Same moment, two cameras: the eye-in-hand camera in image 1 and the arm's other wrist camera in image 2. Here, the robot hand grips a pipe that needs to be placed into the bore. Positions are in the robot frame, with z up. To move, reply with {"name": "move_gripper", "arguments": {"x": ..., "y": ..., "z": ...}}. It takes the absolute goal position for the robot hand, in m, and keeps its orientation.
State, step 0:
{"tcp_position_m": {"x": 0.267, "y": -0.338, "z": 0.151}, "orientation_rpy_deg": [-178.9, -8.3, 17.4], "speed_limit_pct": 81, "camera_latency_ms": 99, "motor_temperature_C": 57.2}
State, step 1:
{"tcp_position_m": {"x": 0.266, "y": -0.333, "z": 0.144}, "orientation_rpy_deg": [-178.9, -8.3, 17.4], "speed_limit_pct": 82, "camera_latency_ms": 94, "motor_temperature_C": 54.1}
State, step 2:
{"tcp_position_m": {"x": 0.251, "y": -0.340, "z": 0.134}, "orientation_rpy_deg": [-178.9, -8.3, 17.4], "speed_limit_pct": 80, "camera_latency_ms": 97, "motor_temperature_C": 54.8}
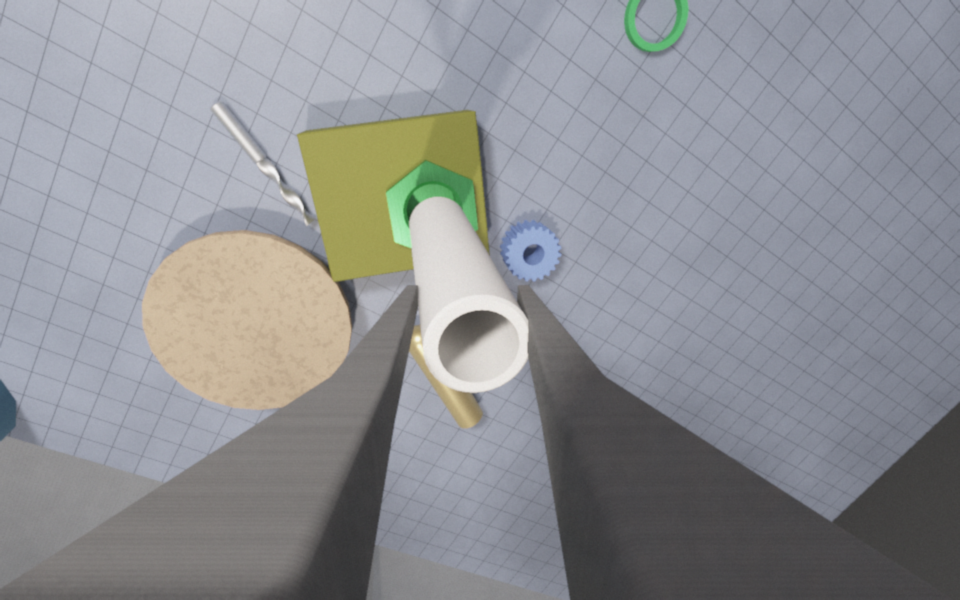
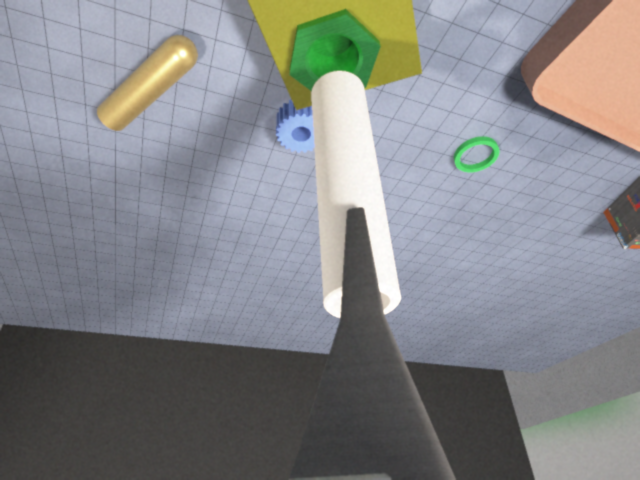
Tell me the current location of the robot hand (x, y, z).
{"x": 0.251, "y": -0.340, "z": 0.134}

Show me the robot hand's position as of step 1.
{"x": 0.266, "y": -0.333, "z": 0.144}

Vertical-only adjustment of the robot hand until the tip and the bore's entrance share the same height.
{"name": "move_gripper", "arguments": {"x": 0.251, "y": -0.340, "z": 0.108}}

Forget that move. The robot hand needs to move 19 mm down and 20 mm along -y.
{"name": "move_gripper", "arguments": {"x": 0.251, "y": -0.360, "z": 0.115}}
